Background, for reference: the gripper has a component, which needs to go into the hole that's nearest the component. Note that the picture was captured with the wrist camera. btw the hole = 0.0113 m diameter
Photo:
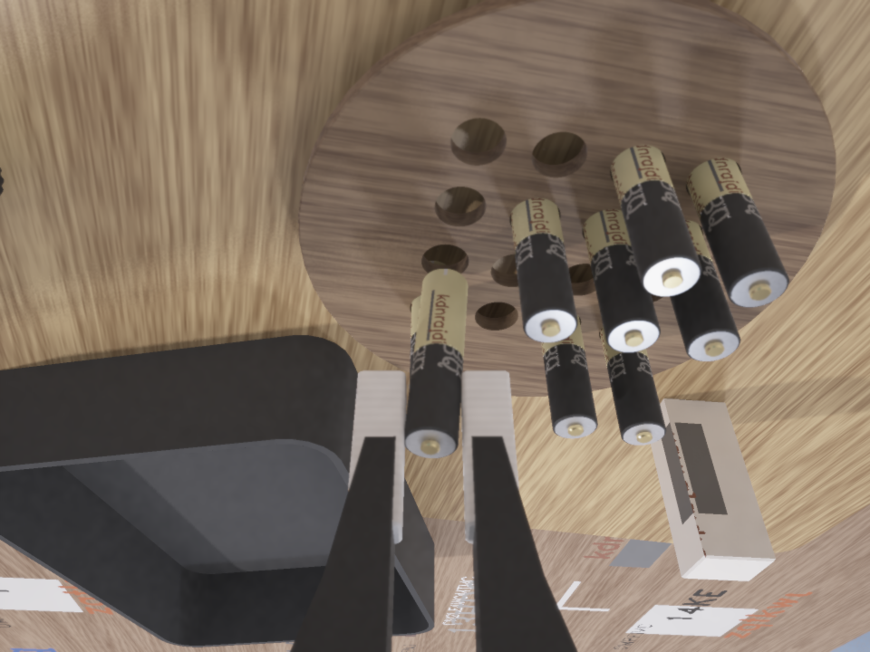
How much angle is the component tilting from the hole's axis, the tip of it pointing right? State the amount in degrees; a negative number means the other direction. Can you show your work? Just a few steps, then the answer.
Tip at (445, 284)
30 mm back along its center line: (435, 386)
If it were straight, that would be at (447, 391)
The difference has a component of 11.0 px left
At about 4.93 px/mm, that's 11.0 / 4.93 = 2.2 mm
Its rear end leans asin(2.2 / 30) = 4° that way, so its tip points right
Answer: +4
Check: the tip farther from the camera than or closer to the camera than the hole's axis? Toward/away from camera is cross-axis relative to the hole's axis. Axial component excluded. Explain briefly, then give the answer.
Tip at (445, 284), hole at (445, 261)
Gap along the axis ≈ 6.4 mm
Pushed straight in, it lands at (445, 264)
Its miss has a component of 3.0 px farther from the camera
Scale that way ≈ 3.02 px/mm
Offset = 3.0 / 3.02 = 1.0 mm
Answer: farther
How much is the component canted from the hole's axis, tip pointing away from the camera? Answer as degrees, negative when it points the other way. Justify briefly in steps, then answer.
If it were straight, the component would be seen about 46° from end-on
It's seen about 43° from end-on
Its rear end leans 46 - 43 = 3° closer to the camera, so its tip points farther from the camera
Answer: +3
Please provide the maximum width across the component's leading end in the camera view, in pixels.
44 px
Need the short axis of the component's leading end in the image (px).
32 px
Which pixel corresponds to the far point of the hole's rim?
(445, 278)
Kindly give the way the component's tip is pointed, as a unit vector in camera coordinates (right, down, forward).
[0.07, -0.73, 0.68]
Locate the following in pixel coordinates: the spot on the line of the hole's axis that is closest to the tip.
(445, 281)
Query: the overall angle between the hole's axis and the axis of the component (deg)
5°
